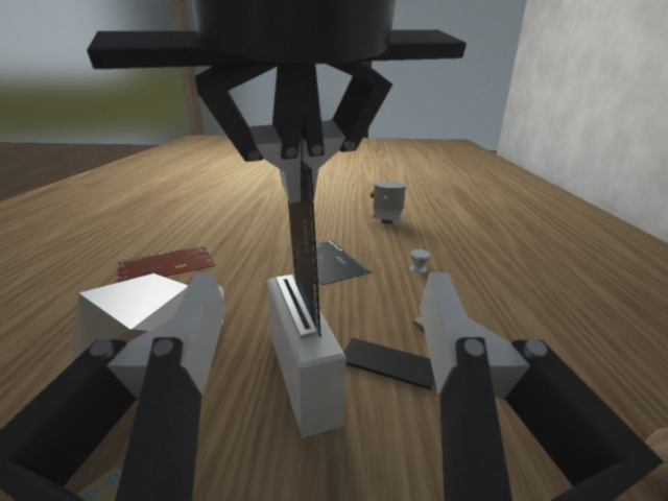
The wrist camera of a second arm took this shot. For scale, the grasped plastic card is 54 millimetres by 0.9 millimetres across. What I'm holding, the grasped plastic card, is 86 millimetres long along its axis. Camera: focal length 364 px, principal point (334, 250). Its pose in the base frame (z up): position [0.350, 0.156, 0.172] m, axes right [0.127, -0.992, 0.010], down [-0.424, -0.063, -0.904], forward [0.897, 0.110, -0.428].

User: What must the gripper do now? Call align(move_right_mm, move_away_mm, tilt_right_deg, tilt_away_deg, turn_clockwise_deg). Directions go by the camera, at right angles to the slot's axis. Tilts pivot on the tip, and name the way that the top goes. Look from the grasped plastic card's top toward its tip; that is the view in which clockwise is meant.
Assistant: align(-6.5, 9.1, 2, 2, -1)
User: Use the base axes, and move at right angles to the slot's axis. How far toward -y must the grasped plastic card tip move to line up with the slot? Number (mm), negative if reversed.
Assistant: -8.4
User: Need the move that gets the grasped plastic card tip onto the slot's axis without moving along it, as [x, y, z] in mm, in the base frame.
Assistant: [7.4, 8.4, 0.0]
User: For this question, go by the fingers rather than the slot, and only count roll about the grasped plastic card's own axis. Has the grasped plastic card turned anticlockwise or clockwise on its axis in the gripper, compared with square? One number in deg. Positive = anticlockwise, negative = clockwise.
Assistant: 0.0
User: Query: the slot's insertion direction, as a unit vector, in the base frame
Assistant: [0.00, 0.00, -1.00]
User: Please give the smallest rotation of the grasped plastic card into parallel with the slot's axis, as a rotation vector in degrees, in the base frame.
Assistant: [2, 2, 0]
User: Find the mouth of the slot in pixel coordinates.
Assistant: (295, 301)
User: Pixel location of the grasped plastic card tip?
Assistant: (306, 307)
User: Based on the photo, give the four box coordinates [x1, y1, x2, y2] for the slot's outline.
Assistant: [282, 278, 311, 329]
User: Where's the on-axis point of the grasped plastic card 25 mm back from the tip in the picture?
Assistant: (303, 269)
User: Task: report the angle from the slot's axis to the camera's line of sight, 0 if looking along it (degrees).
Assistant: 56.9°
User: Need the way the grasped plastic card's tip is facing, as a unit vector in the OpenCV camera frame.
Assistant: [0.03, 0.89, 0.46]
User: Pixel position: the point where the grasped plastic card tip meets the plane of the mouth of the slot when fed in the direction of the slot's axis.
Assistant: (306, 309)
